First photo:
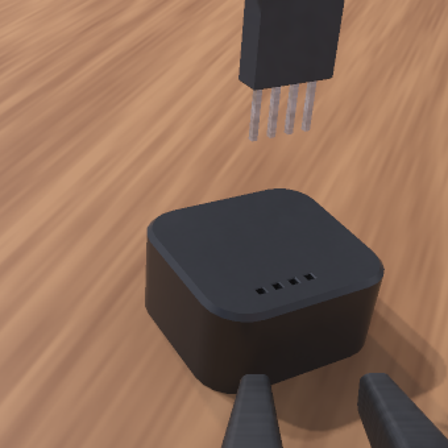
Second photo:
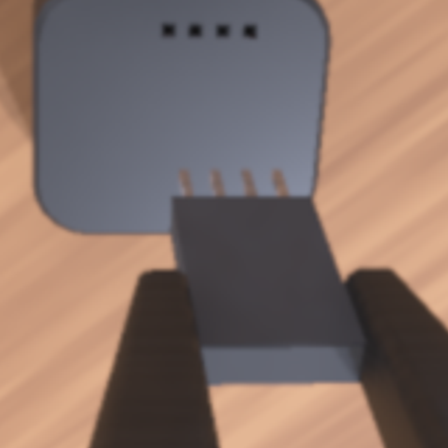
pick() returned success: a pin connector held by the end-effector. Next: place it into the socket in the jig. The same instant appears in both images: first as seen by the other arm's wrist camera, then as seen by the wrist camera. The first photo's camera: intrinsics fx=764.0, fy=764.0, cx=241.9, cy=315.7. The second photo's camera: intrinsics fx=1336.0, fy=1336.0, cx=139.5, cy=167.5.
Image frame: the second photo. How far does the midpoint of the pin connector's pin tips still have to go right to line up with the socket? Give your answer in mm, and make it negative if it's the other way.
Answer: 3

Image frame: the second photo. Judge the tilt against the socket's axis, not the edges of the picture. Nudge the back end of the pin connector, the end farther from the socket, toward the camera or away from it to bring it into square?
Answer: Toward the camera

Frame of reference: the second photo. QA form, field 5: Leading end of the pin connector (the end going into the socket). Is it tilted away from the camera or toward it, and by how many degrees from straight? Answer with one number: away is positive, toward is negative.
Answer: -2°

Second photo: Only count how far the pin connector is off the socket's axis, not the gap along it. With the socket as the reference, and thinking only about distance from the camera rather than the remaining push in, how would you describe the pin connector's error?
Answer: Further from the camera than the target

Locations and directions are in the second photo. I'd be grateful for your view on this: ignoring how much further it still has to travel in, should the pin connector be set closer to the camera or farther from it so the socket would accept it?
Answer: closer

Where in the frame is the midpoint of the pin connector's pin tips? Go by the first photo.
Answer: (279, 134)

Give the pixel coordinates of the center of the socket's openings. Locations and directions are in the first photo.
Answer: (285, 283)

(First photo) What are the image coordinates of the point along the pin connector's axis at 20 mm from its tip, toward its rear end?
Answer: (294, 9)

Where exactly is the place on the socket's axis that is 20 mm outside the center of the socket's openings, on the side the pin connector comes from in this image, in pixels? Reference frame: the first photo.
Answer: (303, 186)

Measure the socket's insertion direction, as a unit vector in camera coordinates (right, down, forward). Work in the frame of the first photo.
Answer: [-0.10, 0.76, 0.64]

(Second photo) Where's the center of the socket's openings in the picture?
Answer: (209, 30)

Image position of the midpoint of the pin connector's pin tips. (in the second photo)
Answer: (229, 173)

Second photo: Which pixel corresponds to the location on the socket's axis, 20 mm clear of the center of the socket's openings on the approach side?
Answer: (228, 88)

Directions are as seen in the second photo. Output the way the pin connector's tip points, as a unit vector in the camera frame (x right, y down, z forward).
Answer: [-0.06, -0.46, 0.89]

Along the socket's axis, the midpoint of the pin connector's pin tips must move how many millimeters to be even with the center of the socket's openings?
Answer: 25 mm

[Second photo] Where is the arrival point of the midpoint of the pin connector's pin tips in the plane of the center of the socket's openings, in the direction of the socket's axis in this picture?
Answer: (205, 91)

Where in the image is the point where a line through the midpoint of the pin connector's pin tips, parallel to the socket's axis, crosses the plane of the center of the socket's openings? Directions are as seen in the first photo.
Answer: (261, 258)
